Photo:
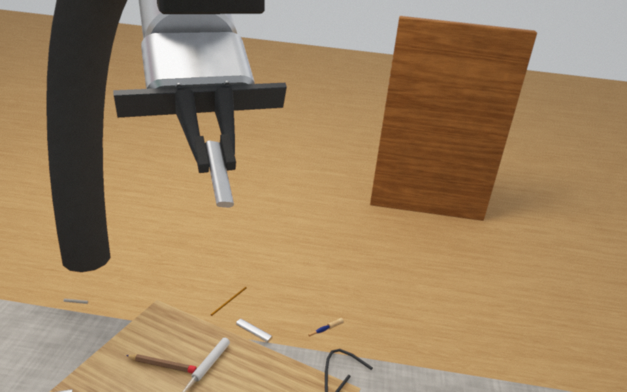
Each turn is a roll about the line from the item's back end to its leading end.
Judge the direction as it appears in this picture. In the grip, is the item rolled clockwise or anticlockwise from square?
clockwise

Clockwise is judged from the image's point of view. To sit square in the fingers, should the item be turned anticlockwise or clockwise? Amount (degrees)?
anticlockwise, 18°

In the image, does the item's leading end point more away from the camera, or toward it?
toward
